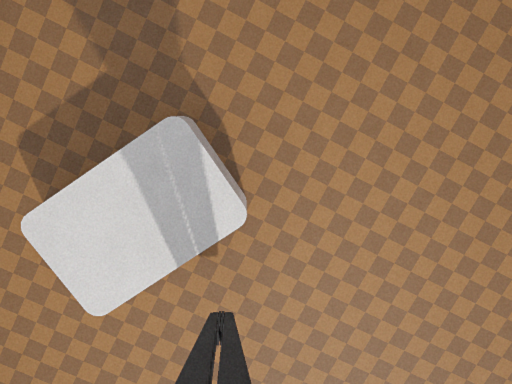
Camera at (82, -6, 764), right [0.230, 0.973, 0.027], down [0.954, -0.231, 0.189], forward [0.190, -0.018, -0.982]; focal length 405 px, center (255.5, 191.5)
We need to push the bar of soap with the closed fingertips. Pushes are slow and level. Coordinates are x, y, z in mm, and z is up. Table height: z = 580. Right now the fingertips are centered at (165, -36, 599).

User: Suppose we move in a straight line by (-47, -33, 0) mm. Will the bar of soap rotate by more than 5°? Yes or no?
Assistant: Yes

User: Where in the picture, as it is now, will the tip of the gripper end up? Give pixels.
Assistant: (116, 235)

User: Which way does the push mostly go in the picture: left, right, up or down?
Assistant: left

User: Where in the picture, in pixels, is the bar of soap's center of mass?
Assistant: (141, 213)

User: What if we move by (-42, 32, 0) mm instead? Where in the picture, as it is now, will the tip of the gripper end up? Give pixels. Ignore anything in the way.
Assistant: (270, 211)

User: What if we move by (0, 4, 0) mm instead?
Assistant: (231, 315)
